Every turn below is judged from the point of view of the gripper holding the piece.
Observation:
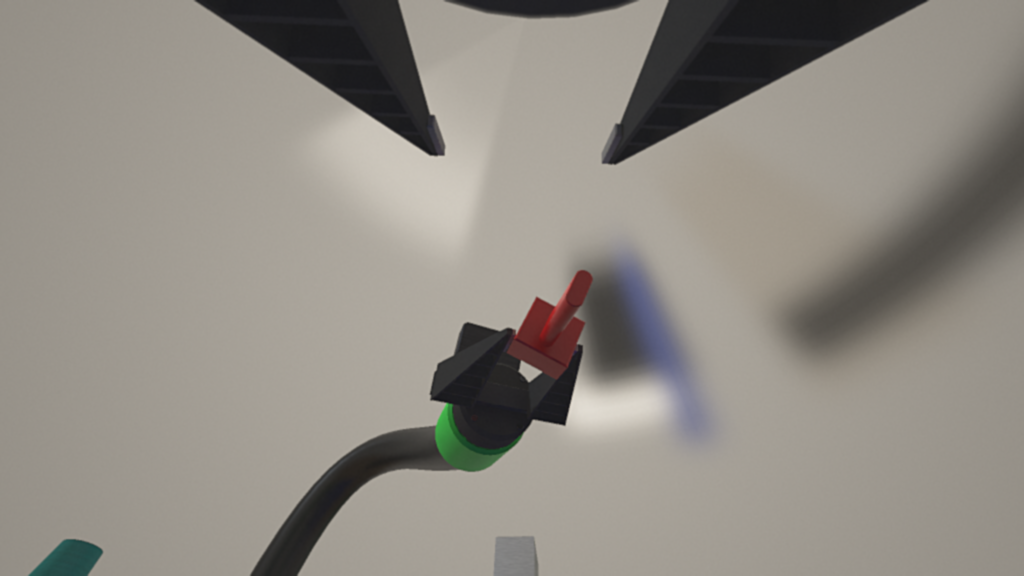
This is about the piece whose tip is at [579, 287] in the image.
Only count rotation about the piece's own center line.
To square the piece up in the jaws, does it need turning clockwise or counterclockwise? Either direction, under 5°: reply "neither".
Clockwise
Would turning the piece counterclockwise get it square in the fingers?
No
